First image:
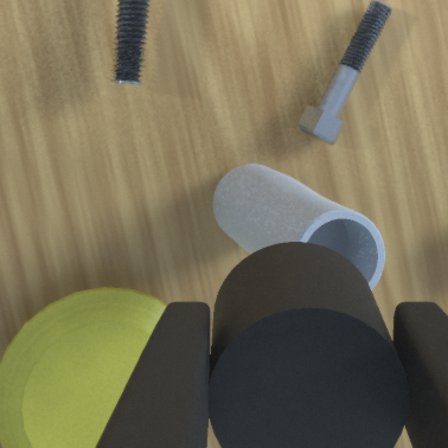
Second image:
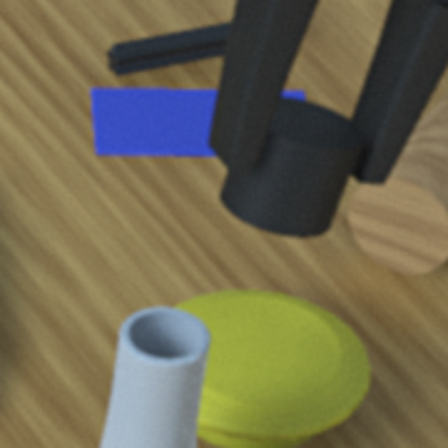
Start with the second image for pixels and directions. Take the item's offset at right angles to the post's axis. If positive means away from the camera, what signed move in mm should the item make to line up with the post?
-9.1 mm
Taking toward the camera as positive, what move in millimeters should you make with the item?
9.1 mm
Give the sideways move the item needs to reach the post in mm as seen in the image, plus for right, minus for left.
-20.6 mm
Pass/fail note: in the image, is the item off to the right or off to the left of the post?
Off to the right
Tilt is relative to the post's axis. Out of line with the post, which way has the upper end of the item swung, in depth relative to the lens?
Away from the lens
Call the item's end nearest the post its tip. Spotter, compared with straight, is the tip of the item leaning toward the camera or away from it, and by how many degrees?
Toward the camera, 14°
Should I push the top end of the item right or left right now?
Left
